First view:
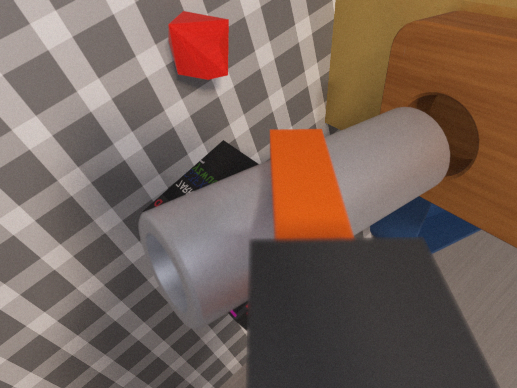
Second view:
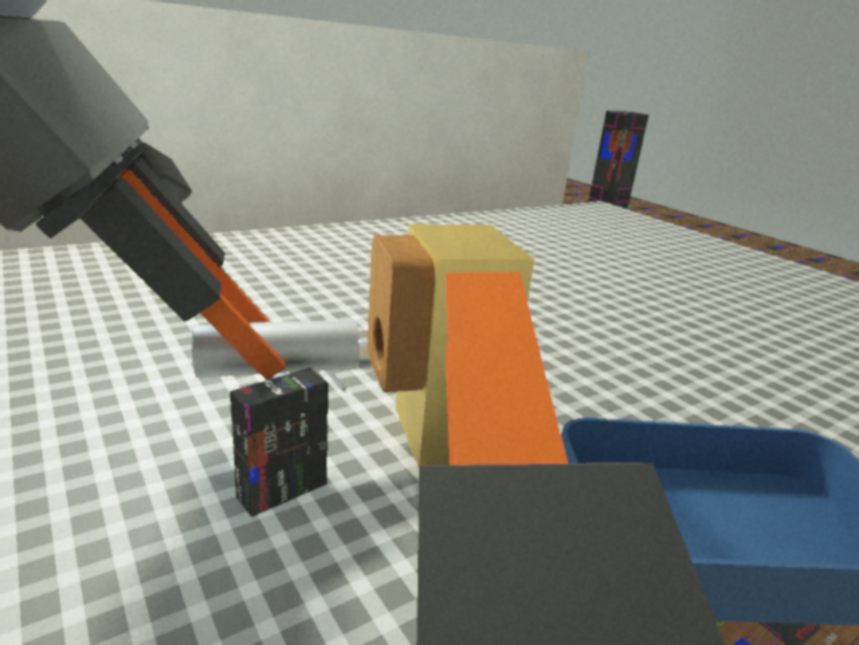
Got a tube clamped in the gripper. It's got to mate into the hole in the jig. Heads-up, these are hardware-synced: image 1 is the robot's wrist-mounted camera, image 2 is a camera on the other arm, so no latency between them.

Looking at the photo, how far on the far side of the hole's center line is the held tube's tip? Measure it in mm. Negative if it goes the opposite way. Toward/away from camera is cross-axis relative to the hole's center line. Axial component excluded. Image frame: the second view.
0.0
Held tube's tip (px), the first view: (408, 150)
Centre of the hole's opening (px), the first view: (432, 138)
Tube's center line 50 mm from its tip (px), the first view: (271, 219)
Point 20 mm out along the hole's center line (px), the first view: (390, 159)
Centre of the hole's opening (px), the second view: (378, 343)
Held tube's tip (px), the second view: (355, 344)
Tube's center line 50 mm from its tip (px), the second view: (252, 349)
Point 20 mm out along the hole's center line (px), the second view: (339, 344)
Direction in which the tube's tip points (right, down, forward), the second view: [0.96, -0.04, 0.28]
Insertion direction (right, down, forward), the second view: [0.96, -0.03, 0.28]
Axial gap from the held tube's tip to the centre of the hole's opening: 11.8 mm
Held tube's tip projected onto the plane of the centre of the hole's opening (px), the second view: (378, 343)
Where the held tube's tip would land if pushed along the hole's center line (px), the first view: (432, 138)
